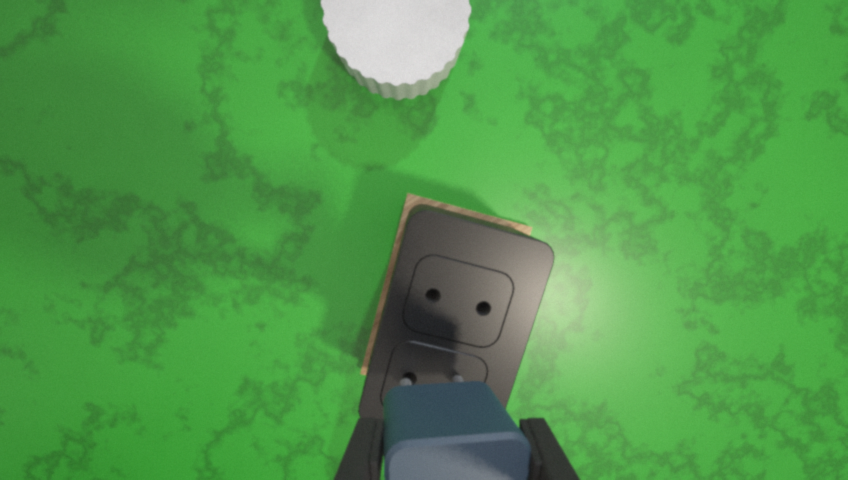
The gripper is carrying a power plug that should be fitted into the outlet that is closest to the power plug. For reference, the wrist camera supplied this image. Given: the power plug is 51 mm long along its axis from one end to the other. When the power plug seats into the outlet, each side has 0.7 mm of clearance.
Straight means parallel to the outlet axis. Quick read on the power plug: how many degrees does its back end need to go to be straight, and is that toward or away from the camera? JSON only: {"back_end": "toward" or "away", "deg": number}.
{"back_end": "away", "deg": 7}

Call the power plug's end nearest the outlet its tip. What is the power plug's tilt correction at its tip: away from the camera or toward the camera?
The tip needs 7° toward the camera.

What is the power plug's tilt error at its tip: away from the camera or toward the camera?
The tip is off by 7° away from the camera.

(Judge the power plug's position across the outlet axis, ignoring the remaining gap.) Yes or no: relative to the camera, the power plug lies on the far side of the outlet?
No

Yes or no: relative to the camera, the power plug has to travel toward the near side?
No

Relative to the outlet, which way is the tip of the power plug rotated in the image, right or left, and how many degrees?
Left, 5 degrees

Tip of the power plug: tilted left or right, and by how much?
Left by 5°

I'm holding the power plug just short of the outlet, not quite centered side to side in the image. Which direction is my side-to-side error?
Leftward.

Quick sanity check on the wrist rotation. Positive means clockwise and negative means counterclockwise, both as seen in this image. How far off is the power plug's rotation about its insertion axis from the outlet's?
-15°

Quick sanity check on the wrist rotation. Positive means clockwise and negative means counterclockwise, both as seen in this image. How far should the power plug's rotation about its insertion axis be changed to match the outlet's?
15°
